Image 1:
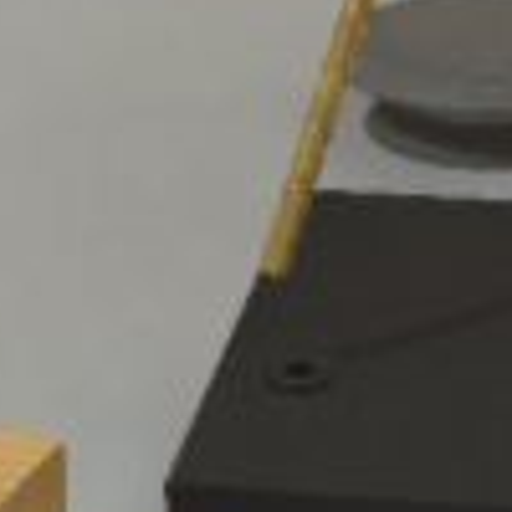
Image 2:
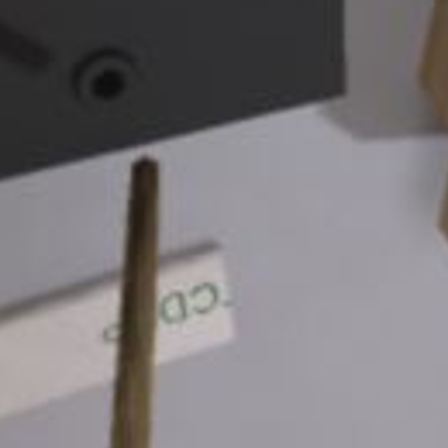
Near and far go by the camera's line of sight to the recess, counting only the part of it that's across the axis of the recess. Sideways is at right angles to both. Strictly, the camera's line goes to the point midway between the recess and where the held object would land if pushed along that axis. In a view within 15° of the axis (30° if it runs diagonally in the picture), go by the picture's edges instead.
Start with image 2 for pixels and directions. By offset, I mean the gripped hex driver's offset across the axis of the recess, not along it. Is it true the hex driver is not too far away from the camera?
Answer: No
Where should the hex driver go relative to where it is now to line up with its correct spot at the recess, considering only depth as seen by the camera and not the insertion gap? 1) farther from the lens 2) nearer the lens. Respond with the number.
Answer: 2
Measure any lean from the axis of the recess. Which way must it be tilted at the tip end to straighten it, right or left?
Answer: left
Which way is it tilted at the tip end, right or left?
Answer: right
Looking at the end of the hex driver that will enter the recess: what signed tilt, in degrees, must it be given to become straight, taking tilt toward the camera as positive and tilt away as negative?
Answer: 22°
